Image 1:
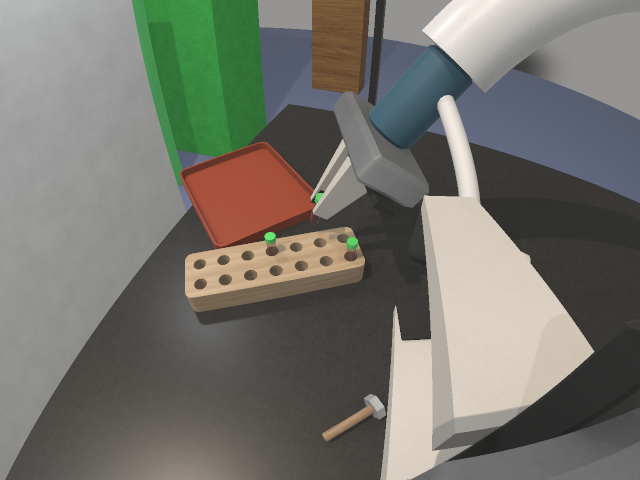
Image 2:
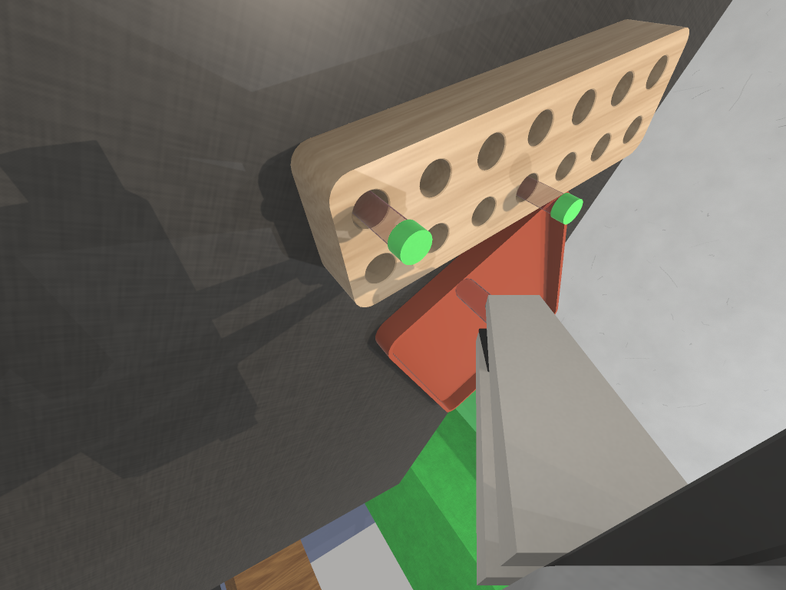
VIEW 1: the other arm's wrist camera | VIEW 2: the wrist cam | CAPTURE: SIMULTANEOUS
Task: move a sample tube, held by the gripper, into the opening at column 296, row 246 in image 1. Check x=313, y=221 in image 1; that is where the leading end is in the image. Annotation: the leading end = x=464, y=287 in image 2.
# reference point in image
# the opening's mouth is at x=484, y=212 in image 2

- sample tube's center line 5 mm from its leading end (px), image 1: x=314, y=218
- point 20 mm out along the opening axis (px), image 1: x=295, y=232
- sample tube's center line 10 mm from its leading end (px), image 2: x=480, y=301
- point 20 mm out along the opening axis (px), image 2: x=526, y=238
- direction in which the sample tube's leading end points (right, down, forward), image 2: [-0.42, -0.51, 0.75]
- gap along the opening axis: 13 mm
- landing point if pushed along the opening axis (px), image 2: x=440, y=267
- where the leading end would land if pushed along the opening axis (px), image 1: x=313, y=231
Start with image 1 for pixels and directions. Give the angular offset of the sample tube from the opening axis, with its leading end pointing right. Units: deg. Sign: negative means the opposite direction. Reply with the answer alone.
-10
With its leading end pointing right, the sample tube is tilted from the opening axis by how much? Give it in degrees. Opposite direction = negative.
-10
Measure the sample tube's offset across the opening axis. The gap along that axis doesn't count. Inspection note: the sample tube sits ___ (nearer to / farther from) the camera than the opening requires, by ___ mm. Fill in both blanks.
Farther from, 19 mm
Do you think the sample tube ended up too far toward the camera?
No
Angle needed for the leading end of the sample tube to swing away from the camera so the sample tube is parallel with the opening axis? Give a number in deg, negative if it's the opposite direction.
-9
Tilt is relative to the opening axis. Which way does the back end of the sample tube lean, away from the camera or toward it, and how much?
Toward the camera, 9 degrees.
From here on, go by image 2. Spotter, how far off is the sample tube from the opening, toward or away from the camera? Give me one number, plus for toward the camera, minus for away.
+1 mm
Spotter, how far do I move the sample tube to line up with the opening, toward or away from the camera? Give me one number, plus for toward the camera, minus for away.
-1 mm
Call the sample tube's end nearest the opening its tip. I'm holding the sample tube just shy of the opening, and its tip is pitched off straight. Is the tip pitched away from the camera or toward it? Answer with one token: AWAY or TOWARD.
AWAY
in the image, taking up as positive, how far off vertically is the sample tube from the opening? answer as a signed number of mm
-26 mm
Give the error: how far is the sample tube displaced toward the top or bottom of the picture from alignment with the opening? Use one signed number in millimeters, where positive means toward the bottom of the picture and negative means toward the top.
+26 mm
